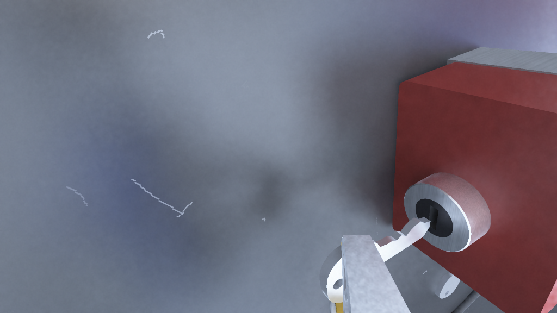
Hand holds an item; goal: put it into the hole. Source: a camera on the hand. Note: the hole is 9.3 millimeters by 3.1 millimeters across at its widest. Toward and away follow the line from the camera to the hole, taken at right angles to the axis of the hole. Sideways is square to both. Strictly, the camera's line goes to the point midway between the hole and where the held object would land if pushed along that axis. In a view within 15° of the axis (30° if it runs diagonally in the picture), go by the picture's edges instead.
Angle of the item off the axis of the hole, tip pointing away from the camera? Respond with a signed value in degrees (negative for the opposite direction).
0
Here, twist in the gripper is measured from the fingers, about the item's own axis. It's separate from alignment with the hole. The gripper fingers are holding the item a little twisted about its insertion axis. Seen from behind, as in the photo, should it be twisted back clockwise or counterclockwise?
Clockwise
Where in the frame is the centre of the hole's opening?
[433, 217]
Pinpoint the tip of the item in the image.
[426, 221]
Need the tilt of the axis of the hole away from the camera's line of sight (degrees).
51
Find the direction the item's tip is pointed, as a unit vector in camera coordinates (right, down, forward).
[0.87, -0.36, 0.34]
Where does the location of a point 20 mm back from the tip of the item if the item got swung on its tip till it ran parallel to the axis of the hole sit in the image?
[384, 248]
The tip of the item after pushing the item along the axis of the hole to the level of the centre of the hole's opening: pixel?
[433, 217]
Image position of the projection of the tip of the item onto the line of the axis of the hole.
[426, 221]
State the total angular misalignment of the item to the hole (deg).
0
